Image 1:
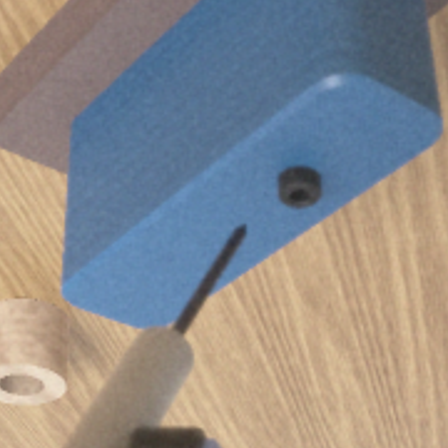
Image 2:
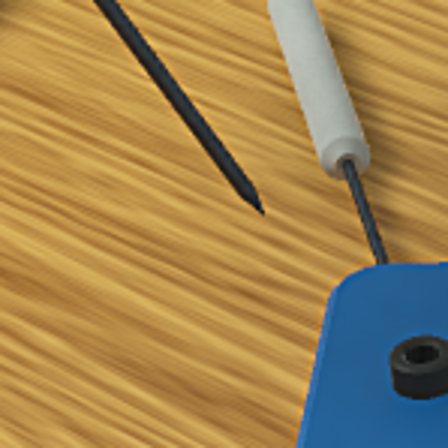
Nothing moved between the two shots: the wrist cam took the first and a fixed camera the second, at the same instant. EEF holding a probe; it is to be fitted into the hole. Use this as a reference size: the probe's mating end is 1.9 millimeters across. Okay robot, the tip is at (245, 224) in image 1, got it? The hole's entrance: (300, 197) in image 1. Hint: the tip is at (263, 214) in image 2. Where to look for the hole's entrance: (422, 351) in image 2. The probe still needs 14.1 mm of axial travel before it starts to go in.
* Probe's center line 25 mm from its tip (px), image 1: (191, 310)
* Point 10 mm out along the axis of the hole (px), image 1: (303, 251)
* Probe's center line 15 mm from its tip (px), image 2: (176, 97)
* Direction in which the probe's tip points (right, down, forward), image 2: [0.55, 0.79, 0.25]
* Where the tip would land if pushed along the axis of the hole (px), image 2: (279, 327)
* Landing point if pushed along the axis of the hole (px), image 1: (243, 145)

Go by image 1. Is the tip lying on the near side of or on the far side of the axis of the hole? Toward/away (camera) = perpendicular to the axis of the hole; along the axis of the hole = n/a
Near side

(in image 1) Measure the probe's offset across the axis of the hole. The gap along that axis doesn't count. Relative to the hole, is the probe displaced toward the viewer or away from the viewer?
Toward the viewer

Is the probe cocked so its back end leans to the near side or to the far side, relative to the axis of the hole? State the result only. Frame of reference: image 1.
Near side

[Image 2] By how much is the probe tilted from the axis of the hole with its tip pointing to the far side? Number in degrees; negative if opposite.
-18.8
